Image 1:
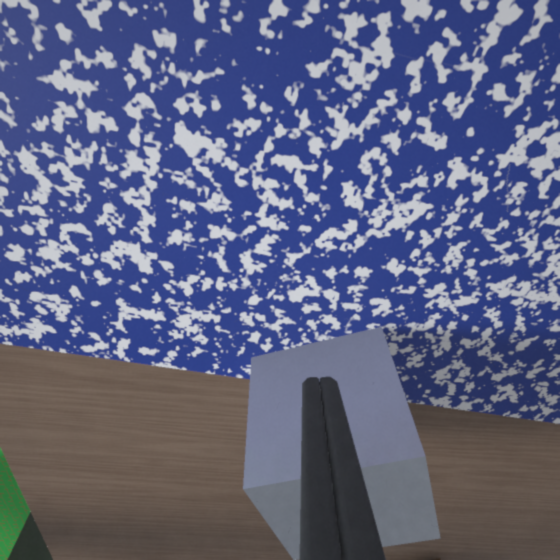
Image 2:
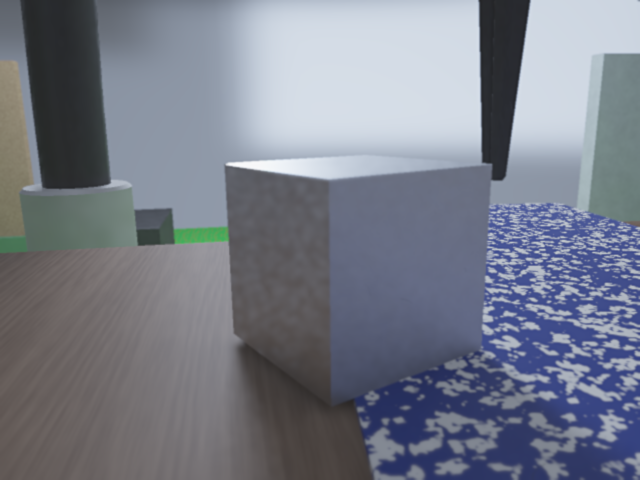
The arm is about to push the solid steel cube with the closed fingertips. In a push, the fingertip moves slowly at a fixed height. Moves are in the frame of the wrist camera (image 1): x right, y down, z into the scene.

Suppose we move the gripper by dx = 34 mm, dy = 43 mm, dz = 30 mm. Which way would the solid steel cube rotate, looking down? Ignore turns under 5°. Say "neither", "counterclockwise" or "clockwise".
clockwise
